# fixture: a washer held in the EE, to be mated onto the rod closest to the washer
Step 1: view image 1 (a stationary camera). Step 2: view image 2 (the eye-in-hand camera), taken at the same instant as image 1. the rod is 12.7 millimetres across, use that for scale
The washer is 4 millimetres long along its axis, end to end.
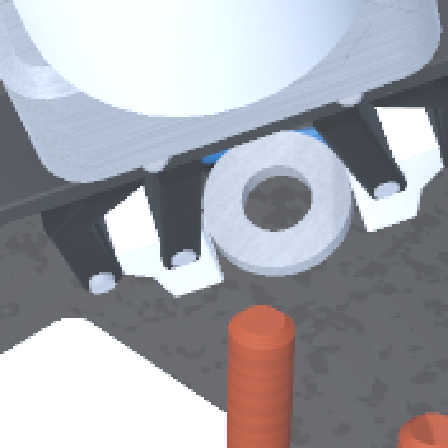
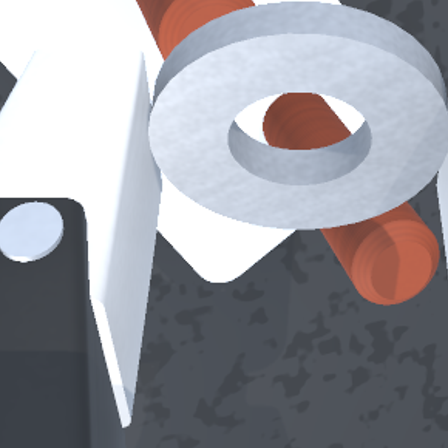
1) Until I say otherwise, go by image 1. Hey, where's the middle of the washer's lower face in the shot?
(279, 207)

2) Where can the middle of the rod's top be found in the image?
(262, 320)

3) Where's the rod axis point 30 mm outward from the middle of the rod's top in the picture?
(266, 191)

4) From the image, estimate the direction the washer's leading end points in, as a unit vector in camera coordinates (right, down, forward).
[0.17, 0.50, 0.85]

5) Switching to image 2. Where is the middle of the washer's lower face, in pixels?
(299, 105)

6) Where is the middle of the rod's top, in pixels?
(215, 40)

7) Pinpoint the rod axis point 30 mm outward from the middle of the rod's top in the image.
(285, 150)

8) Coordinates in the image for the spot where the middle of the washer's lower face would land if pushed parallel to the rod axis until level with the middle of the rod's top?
(239, 24)

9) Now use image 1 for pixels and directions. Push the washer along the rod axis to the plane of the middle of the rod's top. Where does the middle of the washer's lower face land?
(275, 313)

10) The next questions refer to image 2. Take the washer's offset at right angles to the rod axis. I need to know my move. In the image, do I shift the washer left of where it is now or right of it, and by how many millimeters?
Left of it, 3 mm

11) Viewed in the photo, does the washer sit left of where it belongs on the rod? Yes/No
No

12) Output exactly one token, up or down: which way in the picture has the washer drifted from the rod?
up

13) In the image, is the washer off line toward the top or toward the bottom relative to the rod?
Toward the top

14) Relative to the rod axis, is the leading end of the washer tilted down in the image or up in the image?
Up

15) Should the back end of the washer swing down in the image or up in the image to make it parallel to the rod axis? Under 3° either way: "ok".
Up

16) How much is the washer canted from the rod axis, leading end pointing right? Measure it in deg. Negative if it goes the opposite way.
15

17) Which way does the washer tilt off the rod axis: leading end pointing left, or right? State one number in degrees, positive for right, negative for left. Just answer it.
15

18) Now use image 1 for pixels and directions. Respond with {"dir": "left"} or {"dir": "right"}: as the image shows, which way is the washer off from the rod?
{"dir": "right"}

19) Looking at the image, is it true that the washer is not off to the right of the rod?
No

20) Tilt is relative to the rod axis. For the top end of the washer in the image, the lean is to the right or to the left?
left

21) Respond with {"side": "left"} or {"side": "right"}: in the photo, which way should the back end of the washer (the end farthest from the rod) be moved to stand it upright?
{"side": "right"}
